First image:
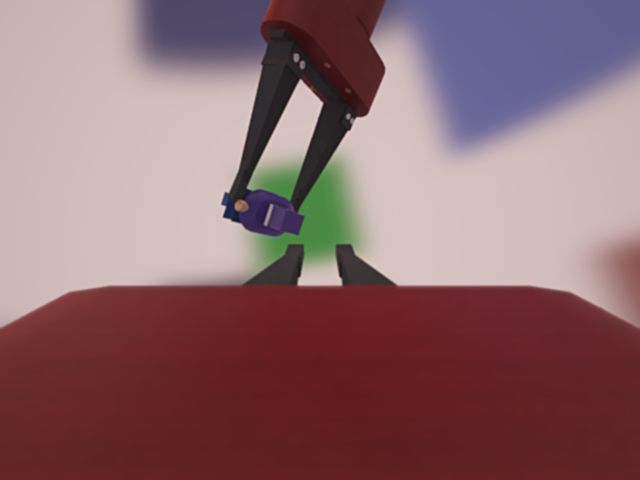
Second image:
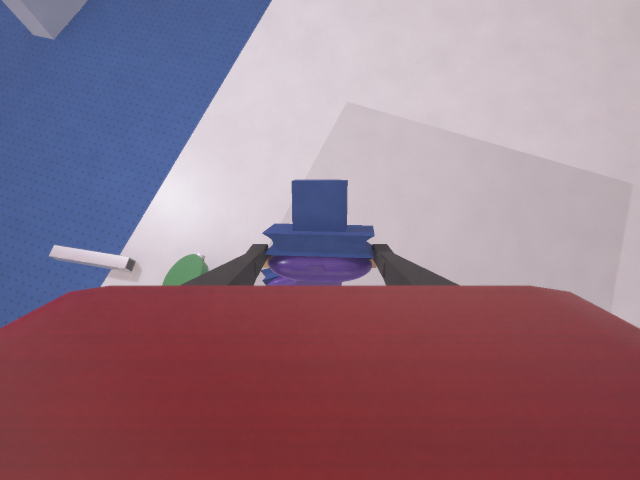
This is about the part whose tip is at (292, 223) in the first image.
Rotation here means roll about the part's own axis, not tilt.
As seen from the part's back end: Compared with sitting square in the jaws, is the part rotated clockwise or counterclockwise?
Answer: Clockwise
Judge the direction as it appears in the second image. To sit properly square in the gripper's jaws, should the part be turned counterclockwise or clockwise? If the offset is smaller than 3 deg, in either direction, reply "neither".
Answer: Counterclockwise
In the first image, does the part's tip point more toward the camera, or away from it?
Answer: Toward
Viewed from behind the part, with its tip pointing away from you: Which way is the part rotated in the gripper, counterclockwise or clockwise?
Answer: Clockwise
